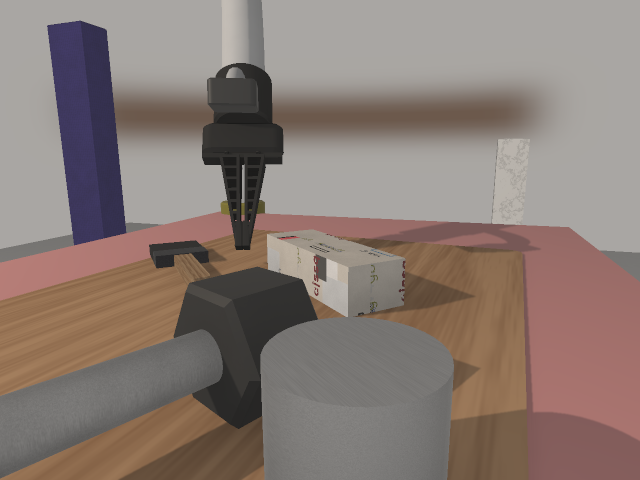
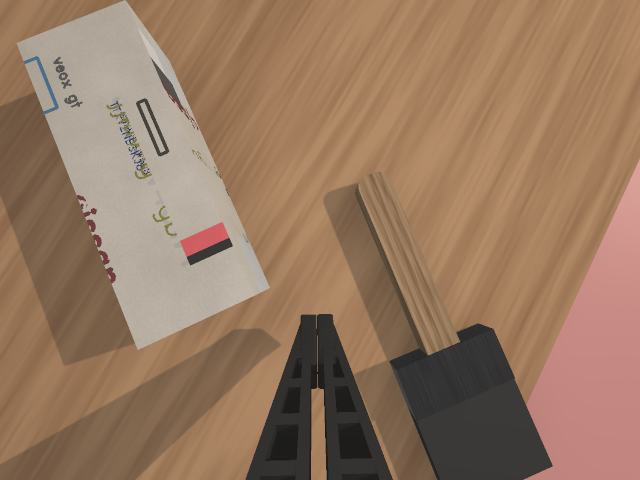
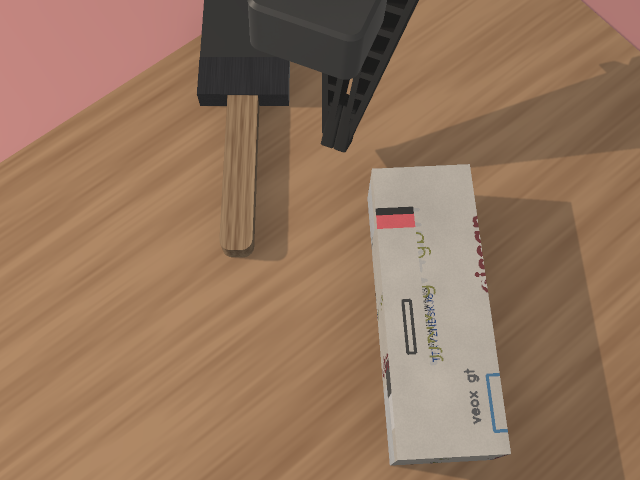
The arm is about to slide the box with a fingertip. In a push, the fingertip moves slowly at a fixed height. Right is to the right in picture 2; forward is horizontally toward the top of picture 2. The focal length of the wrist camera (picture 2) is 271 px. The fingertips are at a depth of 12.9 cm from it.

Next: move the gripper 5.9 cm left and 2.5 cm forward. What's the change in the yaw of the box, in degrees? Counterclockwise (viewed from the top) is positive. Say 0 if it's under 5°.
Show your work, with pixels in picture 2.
The push goes from [316, 325] to [194, 273].
In picture 2, it goes mostly left.
The center of mass is at [156, 178].
The push's line passes below the center of mass.
Pushing left, below the center of mass, turns it clockwise.
Answer: -12
